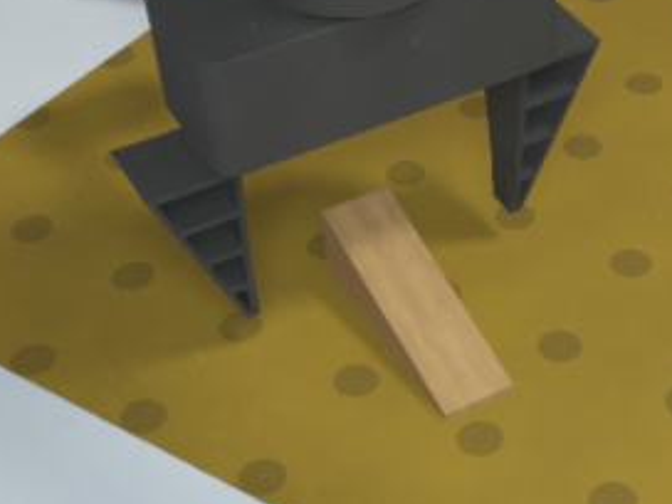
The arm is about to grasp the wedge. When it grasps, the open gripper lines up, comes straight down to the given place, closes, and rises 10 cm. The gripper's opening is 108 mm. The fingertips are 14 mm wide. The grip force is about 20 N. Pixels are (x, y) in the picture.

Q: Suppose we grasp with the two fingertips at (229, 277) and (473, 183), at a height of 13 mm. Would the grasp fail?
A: No.
